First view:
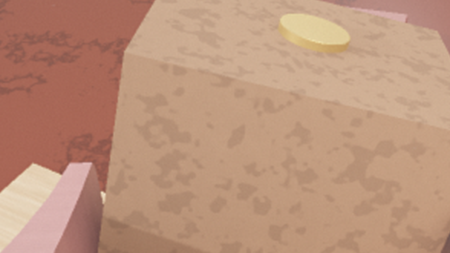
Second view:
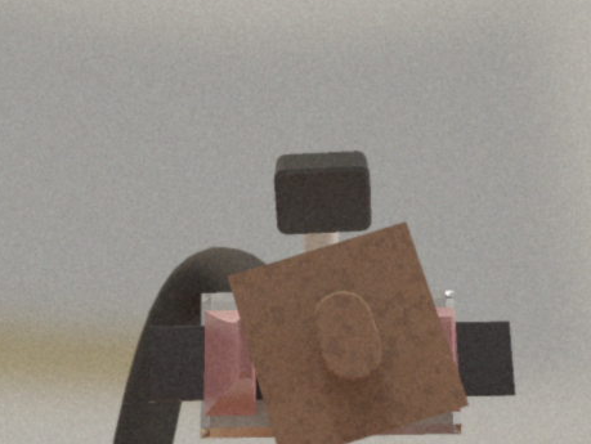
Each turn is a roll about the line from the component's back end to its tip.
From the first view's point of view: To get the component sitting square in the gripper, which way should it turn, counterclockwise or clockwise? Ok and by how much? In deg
counterclockwise, 16°

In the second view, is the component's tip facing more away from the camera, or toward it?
toward

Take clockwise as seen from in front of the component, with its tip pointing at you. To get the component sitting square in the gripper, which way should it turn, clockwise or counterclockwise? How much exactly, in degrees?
clockwise, 16°

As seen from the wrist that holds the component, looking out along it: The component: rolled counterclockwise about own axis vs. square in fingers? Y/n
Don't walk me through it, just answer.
no
